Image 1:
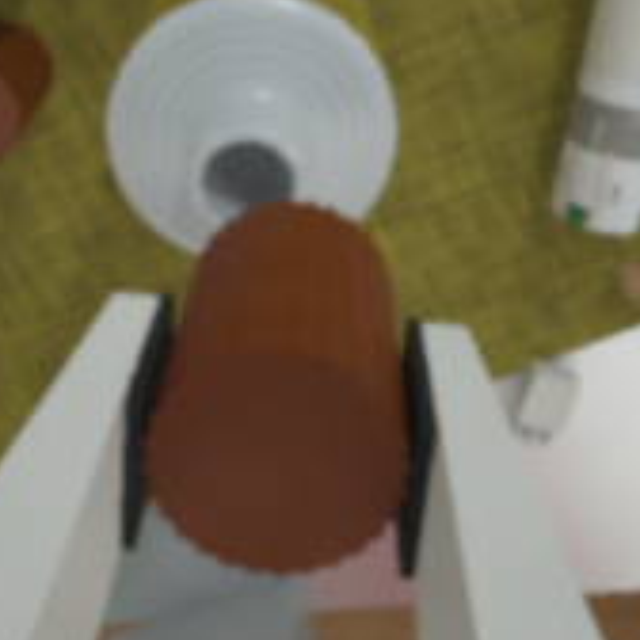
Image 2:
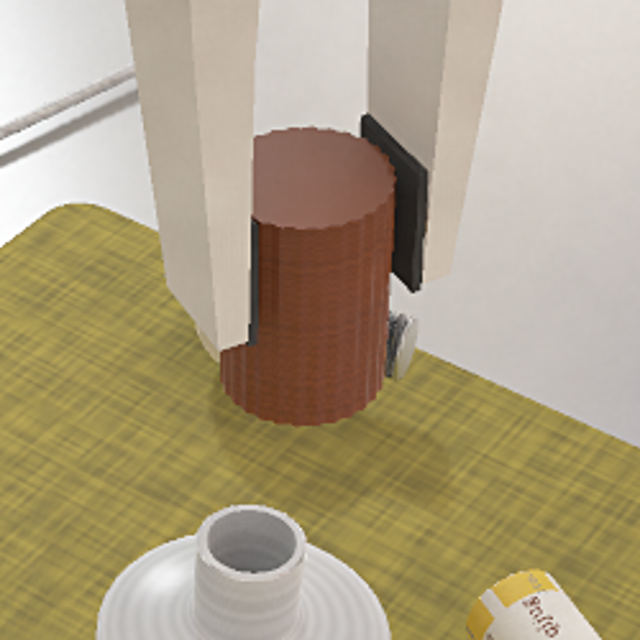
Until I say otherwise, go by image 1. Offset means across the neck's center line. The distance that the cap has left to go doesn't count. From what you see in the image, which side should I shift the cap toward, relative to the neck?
The left
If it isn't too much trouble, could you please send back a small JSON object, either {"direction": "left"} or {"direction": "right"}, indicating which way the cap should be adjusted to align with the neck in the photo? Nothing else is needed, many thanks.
{"direction": "left"}
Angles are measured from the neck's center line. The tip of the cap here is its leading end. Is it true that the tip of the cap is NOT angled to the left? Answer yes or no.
yes
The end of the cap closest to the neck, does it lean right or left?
It leans right.
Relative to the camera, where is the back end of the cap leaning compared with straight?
Toward the camera
